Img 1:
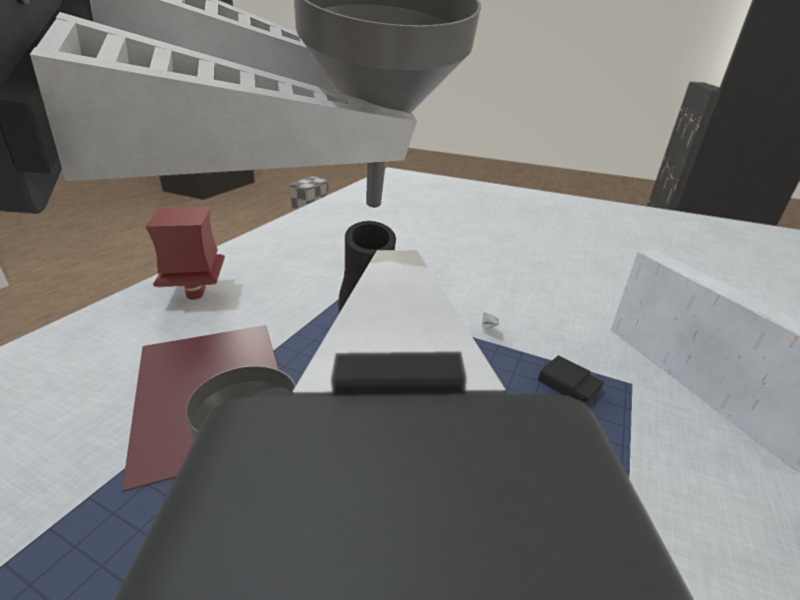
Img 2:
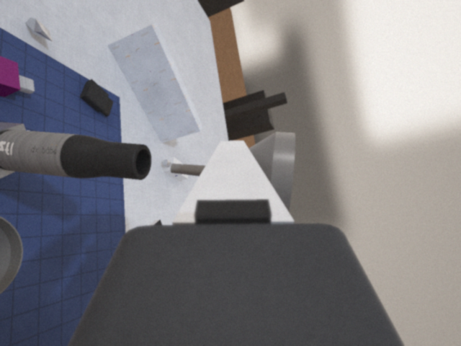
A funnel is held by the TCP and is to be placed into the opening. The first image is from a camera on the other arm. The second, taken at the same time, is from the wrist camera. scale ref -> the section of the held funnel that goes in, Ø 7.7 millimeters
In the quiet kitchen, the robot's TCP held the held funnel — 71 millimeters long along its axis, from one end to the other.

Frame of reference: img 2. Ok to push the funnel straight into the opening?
Yes. It's lined up and straight, so push it straight in.
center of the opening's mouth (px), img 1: (370, 236)
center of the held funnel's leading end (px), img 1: (373, 203)
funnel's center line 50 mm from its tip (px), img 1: (383, 71)
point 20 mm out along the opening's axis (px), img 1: (373, 198)
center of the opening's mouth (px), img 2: (143, 162)
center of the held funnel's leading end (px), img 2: (172, 168)
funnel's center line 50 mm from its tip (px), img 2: (253, 175)
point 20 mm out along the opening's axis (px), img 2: (173, 165)
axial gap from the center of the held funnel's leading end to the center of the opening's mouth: 19 mm
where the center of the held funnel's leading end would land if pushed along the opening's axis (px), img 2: (143, 165)
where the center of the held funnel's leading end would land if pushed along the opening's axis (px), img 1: (371, 239)

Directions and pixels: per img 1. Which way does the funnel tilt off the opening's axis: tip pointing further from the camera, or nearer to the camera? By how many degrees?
0°
